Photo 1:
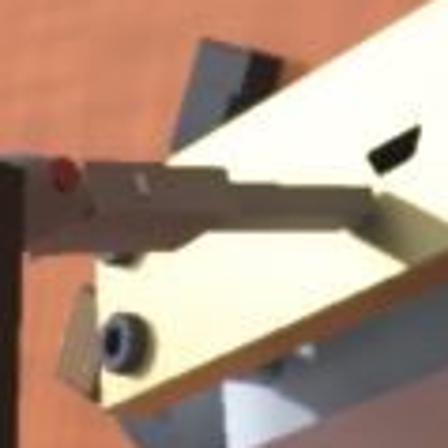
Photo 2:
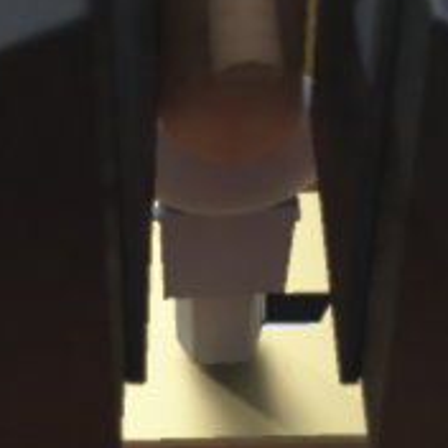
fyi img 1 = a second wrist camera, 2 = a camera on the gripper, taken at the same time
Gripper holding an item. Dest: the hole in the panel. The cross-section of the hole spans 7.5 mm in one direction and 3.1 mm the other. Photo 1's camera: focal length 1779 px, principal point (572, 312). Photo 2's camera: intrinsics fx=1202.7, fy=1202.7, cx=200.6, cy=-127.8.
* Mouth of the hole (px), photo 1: (394, 152)
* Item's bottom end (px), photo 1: (352, 211)
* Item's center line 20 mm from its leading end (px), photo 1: (166, 209)
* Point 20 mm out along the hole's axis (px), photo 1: (193, 100)
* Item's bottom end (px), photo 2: (219, 348)
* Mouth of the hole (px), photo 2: (287, 309)
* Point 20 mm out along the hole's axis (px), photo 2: (282, 153)
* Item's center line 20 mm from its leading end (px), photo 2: (223, 246)
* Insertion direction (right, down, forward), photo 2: [0.06, 0.78, 0.63]
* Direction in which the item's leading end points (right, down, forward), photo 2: [0.00, 0.64, 0.77]
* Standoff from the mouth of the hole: 0.5 mm
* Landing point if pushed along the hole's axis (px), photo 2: (219, 351)
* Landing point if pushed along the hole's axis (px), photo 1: (356, 212)

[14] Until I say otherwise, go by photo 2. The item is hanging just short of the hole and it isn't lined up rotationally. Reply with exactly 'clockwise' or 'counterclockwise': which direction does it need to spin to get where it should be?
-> clockwise

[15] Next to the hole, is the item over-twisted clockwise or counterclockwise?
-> counterclockwise

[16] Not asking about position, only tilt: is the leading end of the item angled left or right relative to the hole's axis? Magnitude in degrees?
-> 3° left

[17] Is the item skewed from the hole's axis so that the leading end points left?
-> Yes

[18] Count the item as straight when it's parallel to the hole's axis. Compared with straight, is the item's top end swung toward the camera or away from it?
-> The top end is swung toward the camera.

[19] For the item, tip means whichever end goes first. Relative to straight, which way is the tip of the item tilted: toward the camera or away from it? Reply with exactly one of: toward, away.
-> away

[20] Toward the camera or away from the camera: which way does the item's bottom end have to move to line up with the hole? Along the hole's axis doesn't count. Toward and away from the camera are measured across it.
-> Away

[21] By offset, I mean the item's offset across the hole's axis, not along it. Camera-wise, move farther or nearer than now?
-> Farther

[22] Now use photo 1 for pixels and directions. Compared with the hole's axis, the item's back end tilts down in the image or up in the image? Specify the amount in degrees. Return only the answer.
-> 8° down

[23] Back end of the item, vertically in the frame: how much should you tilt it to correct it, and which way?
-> 8°, up

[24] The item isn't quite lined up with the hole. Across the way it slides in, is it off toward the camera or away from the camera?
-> away
